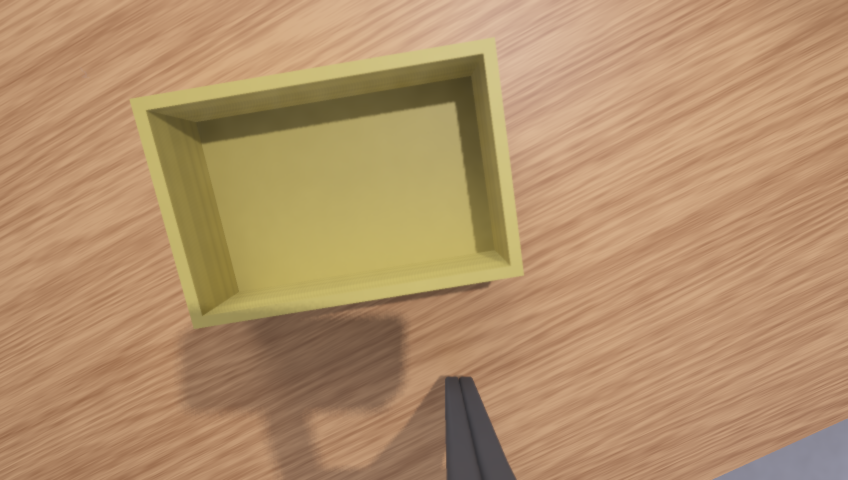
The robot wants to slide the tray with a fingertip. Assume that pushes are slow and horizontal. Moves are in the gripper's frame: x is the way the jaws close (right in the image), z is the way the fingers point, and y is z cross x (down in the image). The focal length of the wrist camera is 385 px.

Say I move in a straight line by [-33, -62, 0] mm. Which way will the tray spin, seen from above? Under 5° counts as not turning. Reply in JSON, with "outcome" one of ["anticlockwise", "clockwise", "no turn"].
{"outcome": "no turn"}

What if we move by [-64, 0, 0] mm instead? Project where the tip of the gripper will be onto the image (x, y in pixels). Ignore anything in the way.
[303, 386]

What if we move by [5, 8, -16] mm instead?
[475, 428]
